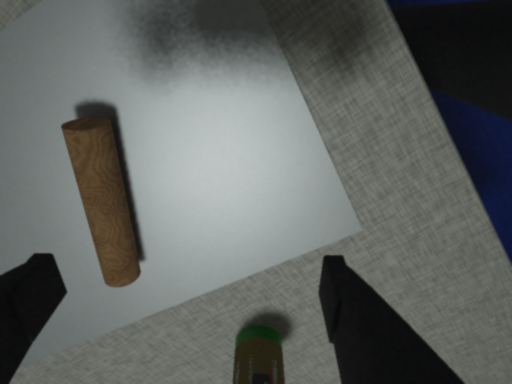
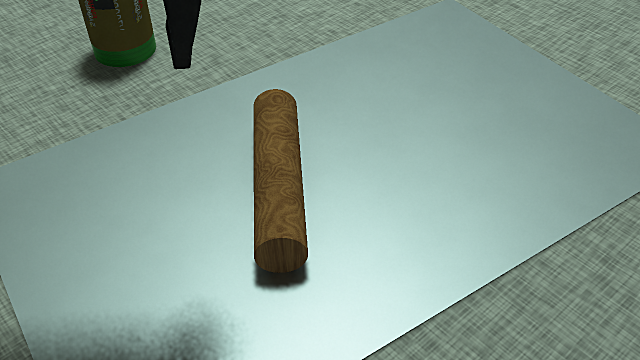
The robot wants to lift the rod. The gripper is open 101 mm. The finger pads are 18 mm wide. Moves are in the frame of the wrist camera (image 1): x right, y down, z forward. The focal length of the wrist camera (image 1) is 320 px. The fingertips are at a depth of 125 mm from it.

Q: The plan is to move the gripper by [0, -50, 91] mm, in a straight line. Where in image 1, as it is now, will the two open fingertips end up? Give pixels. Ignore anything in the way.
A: [143, 165] and [293, 166]

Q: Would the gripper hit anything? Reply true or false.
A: false

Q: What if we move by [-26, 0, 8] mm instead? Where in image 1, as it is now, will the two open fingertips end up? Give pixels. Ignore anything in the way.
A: [11, 268] and [254, 269]

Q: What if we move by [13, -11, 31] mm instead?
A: [125, 234] and [333, 236]

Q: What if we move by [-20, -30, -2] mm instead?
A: [6, 197] and [268, 198]

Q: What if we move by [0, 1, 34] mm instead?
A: [102, 258] and [306, 259]

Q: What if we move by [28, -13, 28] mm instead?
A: [155, 230] and [365, 231]

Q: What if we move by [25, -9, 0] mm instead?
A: [124, 251] and [383, 252]

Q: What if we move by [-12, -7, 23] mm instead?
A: [66, 244] and [284, 245]

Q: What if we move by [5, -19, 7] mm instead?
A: [84, 221] and [328, 223]
